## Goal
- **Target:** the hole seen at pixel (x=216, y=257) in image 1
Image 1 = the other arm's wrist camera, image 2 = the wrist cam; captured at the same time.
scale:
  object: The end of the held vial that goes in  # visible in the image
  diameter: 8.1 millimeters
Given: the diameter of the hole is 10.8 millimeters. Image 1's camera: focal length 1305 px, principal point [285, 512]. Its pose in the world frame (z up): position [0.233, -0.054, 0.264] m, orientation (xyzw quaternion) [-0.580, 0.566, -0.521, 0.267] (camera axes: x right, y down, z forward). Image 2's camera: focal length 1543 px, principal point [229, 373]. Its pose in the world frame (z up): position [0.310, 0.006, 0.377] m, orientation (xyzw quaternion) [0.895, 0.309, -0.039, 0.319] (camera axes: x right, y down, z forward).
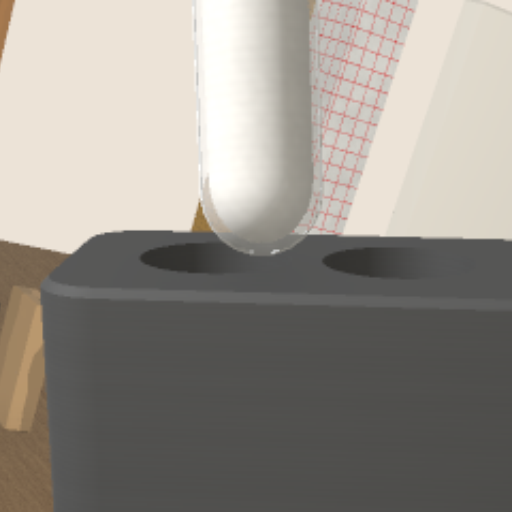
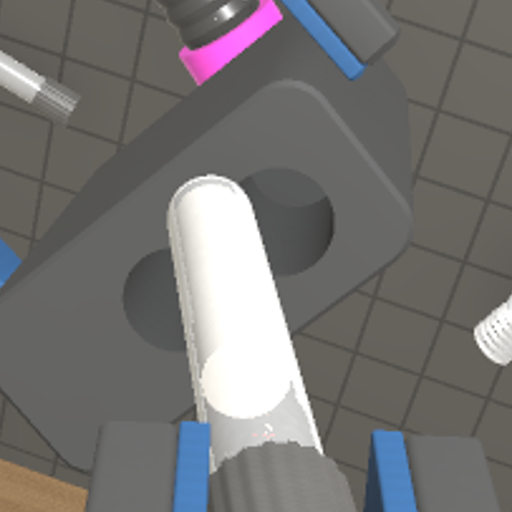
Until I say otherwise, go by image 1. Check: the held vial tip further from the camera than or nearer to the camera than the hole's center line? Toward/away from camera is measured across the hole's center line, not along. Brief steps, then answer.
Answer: Image 1: leading end at [263, 254], hole at [216, 257]
Image 2: leading end at [206, 203], hole at [278, 222]
Let g be the gap along the axis, d the offset away from image 1's camera, and s the offset to the right in image 1
s ≈ 3.2 mm
In image 1 it looks 0.2 mm out along the axis: 0.98 g + 0.2 d = 0.2
In image 2 it looks -7.1 mm across the axis (right is positive): 0.86 d - 0.51 s = -7.1
Solving: g = 1.5 mm, d = -6.4 mm
Answer: Nearer

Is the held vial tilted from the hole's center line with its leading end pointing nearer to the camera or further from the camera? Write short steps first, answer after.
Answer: If it were straight, the held vial would be seen about 79° from end-on
It's seen about 92° from end-on
Its tail end leans 92 - 79 = 13° further from the camera, so its leading end points nearer to the camera
Answer: Nearer

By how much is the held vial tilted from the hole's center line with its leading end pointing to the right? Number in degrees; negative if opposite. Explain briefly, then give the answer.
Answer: Leading end at [263, 254]
10 mm back along its center line: [258, 96]
If it were straight, that would be at [264, 95]
The difference has a component of 5.6 px to the left
At about 15.69 px/mm, that's 5.6 / 15.69 = 0.4 mm
Its tail end leans asin(0.4 / 10) = 2° that way, so its leading end points to the right
Answer: 2
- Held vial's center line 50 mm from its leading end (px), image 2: [269, 483]
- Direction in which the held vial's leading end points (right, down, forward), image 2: [-0.10, -0.47, 0.88]
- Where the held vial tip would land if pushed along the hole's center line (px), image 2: [208, 199]
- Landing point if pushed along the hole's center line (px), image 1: [263, 276]
